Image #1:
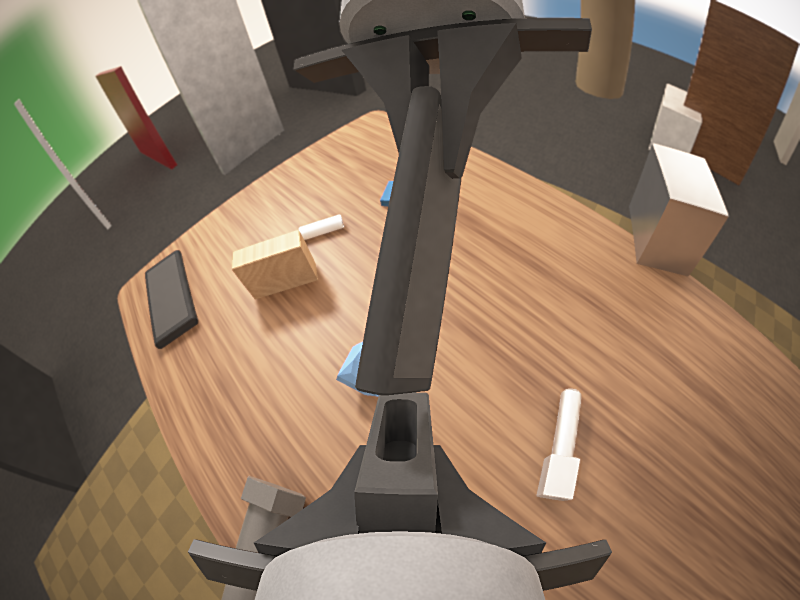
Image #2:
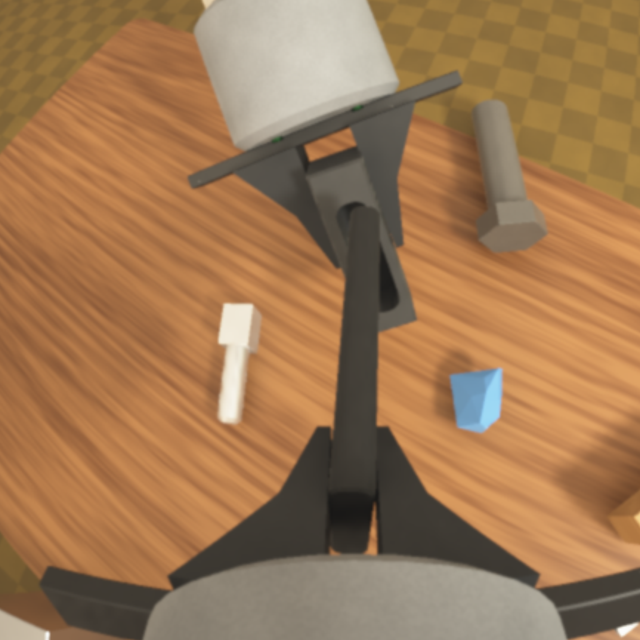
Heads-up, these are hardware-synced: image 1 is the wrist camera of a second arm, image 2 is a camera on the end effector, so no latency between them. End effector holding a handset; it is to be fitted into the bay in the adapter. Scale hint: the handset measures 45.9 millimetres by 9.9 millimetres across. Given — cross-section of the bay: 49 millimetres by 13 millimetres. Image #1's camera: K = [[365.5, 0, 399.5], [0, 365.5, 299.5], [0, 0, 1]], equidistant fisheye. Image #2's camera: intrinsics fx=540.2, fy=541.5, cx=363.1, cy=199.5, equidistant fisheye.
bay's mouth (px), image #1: [398, 425]
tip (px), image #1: [397, 390]
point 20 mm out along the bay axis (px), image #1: [399, 372]
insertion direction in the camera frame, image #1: [-0.01, 0.99, 0.12]
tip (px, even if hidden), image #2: [363, 257]
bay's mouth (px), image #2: [369, 259]
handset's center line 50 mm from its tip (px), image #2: [357, 370]
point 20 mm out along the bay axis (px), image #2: [371, 282]
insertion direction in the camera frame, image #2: [-0.03, -0.30, 0.95]
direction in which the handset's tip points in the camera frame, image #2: [0.03, -0.57, 0.82]
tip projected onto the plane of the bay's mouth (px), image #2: [362, 239]
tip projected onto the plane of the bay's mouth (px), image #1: [397, 436]

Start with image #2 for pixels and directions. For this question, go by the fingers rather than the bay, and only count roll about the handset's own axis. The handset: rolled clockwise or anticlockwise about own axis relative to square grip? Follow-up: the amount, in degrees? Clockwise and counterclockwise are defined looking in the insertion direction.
clockwise, 1.2 degrees

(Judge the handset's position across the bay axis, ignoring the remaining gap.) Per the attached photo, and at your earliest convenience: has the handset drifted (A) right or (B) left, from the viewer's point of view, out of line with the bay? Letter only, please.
B

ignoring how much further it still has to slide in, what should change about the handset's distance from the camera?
make it farther

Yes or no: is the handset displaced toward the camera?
Yes

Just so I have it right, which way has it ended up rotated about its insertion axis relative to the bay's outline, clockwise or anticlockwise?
Clockwise

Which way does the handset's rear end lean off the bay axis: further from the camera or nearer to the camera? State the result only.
further
